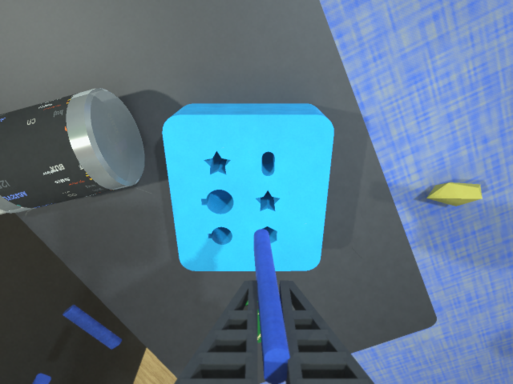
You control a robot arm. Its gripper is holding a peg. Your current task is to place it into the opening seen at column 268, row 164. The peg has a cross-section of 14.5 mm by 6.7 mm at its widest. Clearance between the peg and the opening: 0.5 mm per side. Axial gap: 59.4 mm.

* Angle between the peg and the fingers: 6 degrees
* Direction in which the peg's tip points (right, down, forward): [-0.06, -0.42, 0.90]
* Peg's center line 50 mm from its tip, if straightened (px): [263, 341]
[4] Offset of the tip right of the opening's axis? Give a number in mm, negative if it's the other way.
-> -6
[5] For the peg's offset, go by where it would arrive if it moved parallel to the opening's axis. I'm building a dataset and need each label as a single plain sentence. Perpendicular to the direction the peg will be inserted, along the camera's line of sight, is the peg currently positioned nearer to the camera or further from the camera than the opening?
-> It is positioned further from the camera.
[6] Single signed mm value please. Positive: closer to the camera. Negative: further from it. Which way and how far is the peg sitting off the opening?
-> -15
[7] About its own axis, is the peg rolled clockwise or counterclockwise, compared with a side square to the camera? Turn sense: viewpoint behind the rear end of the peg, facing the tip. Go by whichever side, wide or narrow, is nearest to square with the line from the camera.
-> Clockwise
